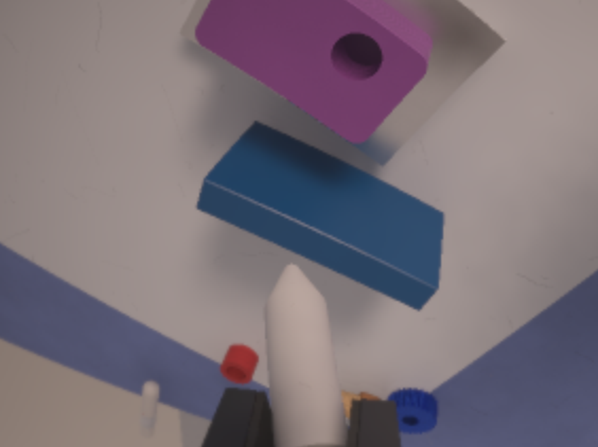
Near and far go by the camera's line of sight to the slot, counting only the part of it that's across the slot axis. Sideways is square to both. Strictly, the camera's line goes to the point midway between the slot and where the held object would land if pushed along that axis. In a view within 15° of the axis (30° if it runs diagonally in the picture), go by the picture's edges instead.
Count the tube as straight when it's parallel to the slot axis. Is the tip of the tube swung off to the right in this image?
No.

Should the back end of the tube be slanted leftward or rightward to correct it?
It should be slanted leftward.

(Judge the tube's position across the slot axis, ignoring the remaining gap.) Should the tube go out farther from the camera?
No
